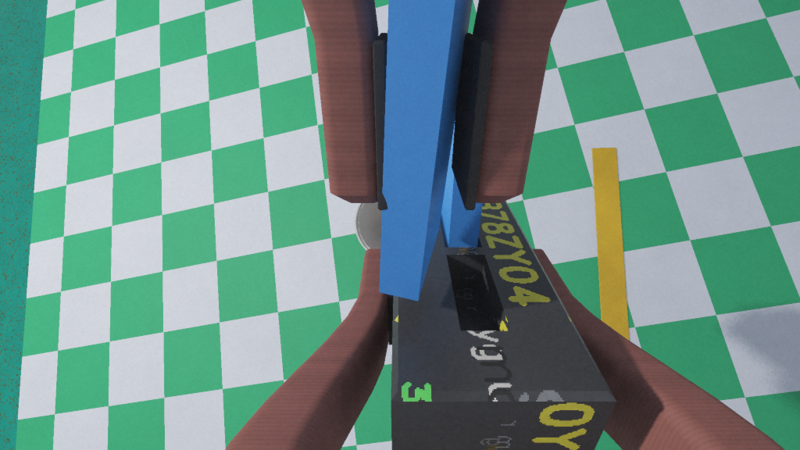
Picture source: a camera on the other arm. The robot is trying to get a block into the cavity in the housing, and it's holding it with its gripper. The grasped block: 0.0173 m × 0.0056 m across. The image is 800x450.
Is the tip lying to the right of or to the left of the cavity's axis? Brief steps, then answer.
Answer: Tip at [412, 257], cavity at [474, 287]
Gap along the axis ≈ 5.7 mm
Pushed straight in, it lands at [411, 285]
Its miss has a component of 62.6 px to the left
Scale that way ≈ 6.16 px/mm
Offset = 62.6 / 6.16 = 10.2 mm
So: Left
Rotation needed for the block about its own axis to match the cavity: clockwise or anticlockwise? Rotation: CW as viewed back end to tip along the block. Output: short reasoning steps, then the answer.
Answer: Across its tip, its midline runs from [395, 254] to [429, 261]
Matched to the cavity, that would run from [394, 256] to [429, 258]
So it's rolled about 14° clockwise
So: Anticlockwise
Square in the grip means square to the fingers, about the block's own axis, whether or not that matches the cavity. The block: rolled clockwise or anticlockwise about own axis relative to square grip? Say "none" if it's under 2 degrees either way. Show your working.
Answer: Across its tip, its midline runs from [395, 254] to [429, 261]
Square in the fingers, that would run from [394, 256] to [429, 258]
So it's rolled about 14° clockwise
So: Clockwise
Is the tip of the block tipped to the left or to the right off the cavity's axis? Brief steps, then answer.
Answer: Tip at [412, 257]
30 mm back along its center line: [432, 50]
If it were straight, that would be at [416, 46]
The difference has a component of 18.8 px to the right
At about 8.85 px/mm, that's 18.8 / 8.85 = 2.1 mm
Its back end leans asin(2.1 / 30) = 4° that way, so its tip points to the left
So: Left
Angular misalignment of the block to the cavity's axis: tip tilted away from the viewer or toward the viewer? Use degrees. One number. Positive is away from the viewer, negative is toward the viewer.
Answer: 6
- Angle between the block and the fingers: 7 degrees
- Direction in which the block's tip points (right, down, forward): [-0.06, 0.80, 0.59]
